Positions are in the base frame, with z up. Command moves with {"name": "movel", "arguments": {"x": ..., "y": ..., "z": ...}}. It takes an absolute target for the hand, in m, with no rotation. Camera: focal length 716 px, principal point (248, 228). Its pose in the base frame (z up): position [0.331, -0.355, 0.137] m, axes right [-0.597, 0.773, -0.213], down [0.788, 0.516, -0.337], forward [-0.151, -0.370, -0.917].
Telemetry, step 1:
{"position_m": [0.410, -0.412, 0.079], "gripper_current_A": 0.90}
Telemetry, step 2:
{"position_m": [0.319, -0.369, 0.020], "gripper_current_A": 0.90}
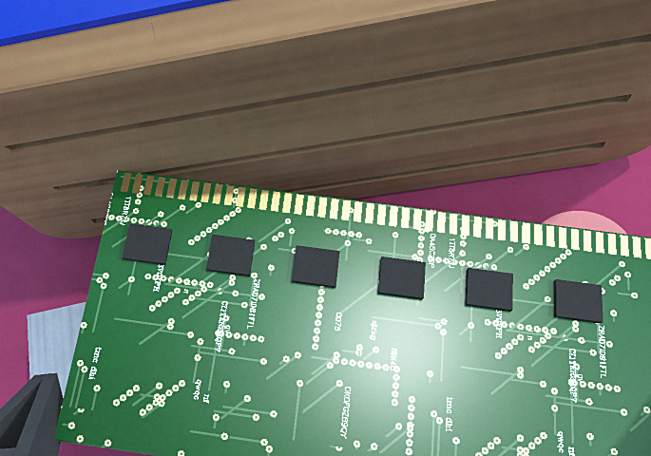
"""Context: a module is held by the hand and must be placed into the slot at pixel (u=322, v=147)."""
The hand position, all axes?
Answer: [0.319, -0.369, 0.020]

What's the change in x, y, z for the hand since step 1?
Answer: [-0.091, 0.043, -0.059]

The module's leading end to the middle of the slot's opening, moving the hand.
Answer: {"name": "movel", "arguments": {"x": 0.319, "y": -0.384, "z": 0.026}}
